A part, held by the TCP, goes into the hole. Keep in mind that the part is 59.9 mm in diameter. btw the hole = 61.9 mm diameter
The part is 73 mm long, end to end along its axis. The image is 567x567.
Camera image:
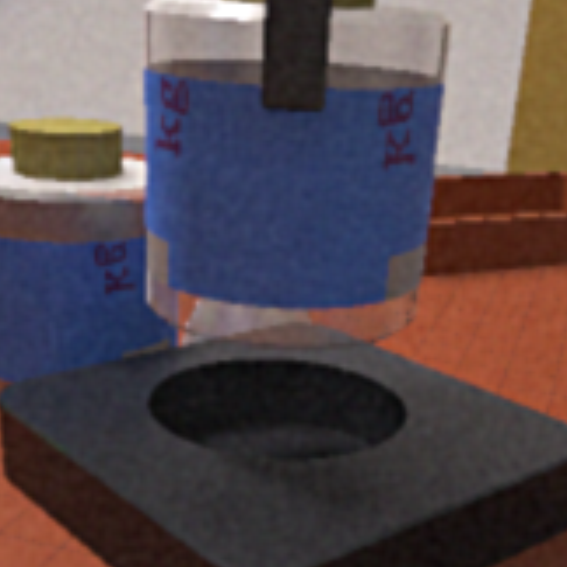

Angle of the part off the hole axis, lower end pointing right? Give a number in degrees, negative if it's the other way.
0
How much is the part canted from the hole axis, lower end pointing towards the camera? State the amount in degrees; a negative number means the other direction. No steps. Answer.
0
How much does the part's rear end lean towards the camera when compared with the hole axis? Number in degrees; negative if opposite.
0
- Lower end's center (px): (281, 307)
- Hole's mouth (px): (277, 402)
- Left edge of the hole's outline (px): (148, 396)
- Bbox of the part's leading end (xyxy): [157, 274, 406, 350]
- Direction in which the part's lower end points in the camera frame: [-0.04, 0.88, 0.47]
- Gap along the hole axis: 2.45 cm
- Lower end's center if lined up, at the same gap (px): (282, 303)
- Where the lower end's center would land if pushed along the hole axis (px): (276, 408)
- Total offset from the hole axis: 0.36 cm
